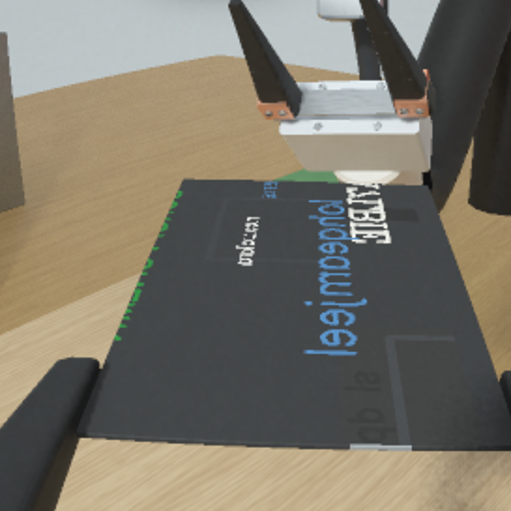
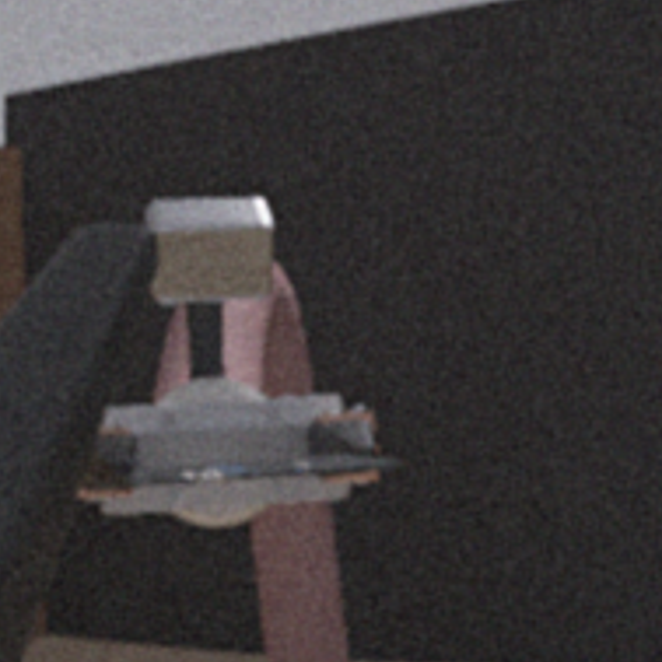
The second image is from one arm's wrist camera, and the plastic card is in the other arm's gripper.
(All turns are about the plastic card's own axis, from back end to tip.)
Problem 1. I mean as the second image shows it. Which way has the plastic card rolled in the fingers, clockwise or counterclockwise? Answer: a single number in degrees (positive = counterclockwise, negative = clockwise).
0
